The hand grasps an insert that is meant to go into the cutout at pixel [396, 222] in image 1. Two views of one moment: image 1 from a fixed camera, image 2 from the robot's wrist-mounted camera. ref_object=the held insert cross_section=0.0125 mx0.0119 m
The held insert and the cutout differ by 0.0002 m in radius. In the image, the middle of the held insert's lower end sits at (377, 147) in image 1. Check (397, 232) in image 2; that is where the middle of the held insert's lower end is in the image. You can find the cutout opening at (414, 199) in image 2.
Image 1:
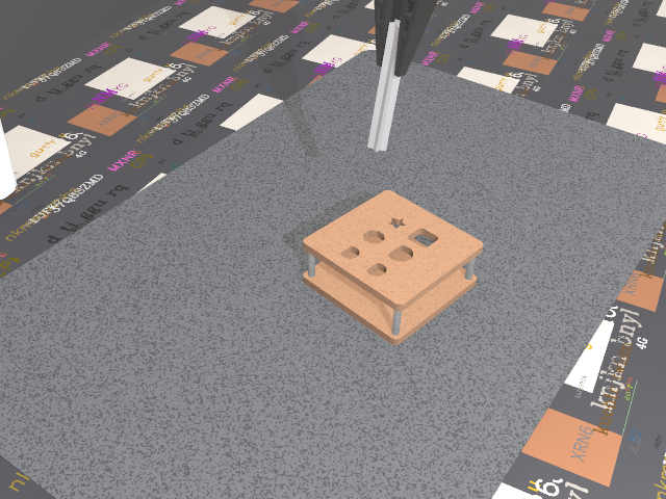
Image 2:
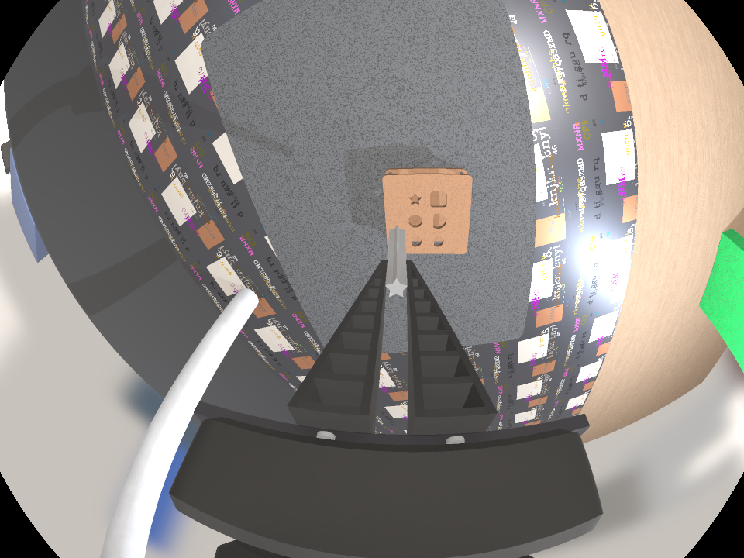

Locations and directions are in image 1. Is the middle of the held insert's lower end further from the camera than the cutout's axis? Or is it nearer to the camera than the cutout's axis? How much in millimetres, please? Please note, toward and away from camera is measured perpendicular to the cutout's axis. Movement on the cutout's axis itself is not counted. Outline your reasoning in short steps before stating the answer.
Image 1: tip at (377, 147), cutout at (396, 222)
Image 2: tip at (397, 232), cutout at (414, 199)
Let g be the gap along the axis, d the offset away from image 1's camera, and s the offset to the right in image 1
s ≈ -17.6 mm
In image 1 it looks 47.7 mm out along the axis: 0.8 g + 0.61 d + 0.01 s = 47.7
In image 2 it looks 26.9 mm out along the axis: 0.3 g - 0.74 d - 0.6 s = 26.9
Solving: g = 58.6 mm, d = 1.7 mm
Final answer: Further, 1.7 mm

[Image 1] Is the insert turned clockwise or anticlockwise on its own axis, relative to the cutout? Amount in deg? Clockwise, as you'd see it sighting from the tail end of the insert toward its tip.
Clockwise, 3 degrees

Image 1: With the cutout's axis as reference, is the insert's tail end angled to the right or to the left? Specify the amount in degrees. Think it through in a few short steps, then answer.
Tip at (377, 147)
50 mm back along its center line: (390, 78)
If it were straight, that would be at (382, 78)
The difference has a component of 7.7 px to the right
At about 1.63 px/mm, that's 7.7 / 1.63 = 4.7 mm
Its tail end leans asin(4.7 / 50) = 5° that way, so its tip points to the left
Final answer: Right, 5 degrees

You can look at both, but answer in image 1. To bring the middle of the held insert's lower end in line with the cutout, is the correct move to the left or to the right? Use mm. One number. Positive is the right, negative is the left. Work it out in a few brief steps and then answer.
Tip at (377, 147), cutout at (396, 222)
Gap along the axis ≈ 58.6 mm
Pushed straight in, it lands at (371, 218)
Its miss has a component of 25.1 px to the left
Scale that way ≈ 1.43 px/mm
Offset = 25.1 / 1.43 = 17.6 mm
Final answer: +17.6
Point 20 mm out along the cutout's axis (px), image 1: (399, 199)
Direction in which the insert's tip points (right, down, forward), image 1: [-0.12, 0.77, 0.63]
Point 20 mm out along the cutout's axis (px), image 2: (415, 206)
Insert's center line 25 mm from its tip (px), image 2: (396, 244)
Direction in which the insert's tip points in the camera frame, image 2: [0.09, -0.51, 0.85]
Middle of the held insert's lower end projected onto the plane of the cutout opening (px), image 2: (400, 208)
